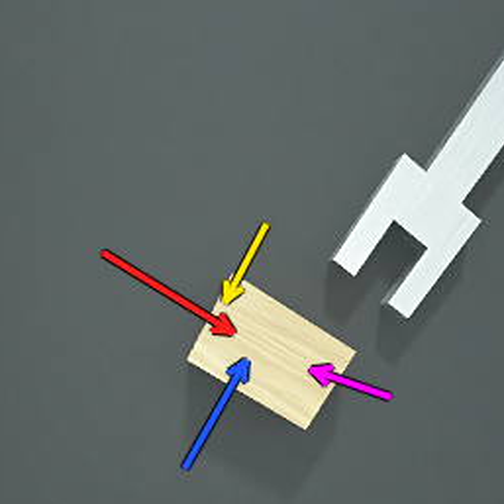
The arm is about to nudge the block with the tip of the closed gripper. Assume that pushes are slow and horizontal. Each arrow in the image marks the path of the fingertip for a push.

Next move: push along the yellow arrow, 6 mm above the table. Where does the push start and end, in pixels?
From (265, 225) to (226, 300)

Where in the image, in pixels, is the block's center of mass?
(268, 354)

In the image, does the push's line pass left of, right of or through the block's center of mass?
Left of it

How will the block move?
It slides, and turns counterclockwise by about 30° (seen from above).
